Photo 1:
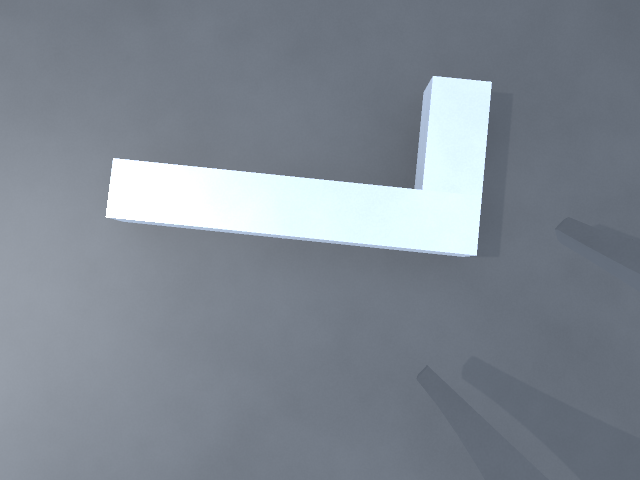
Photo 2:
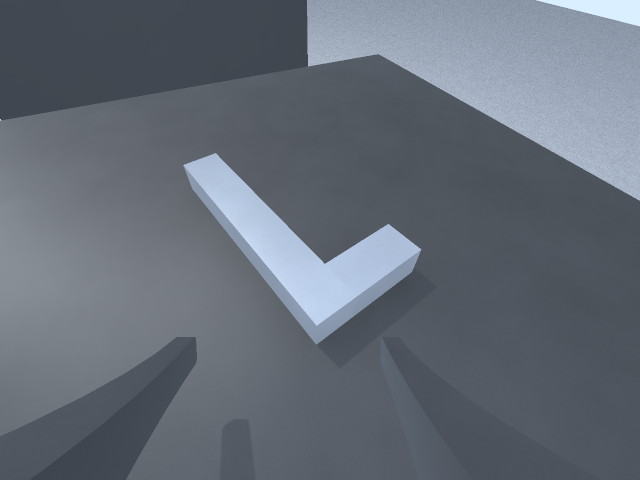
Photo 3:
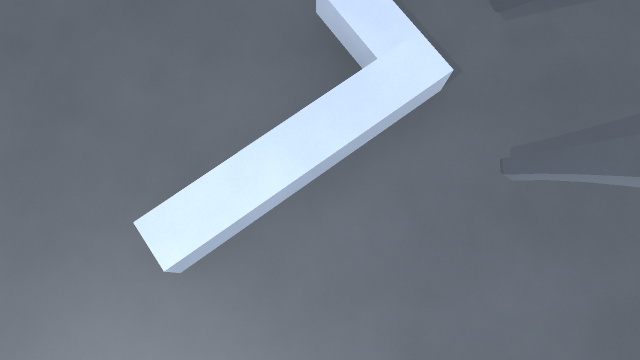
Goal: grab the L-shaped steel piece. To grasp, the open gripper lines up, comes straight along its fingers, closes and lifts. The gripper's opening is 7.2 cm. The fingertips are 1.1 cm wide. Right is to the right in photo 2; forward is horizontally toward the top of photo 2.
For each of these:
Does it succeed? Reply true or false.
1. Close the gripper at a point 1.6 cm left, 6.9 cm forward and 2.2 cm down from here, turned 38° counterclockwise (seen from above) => true
